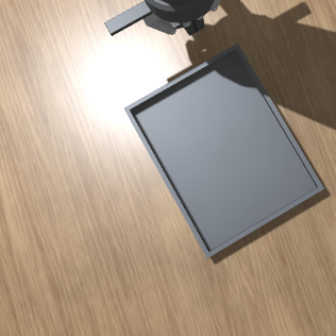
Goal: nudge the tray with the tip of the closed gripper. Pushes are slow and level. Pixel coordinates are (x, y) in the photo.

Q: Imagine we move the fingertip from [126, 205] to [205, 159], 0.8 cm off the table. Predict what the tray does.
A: It slides along with almost no turn.
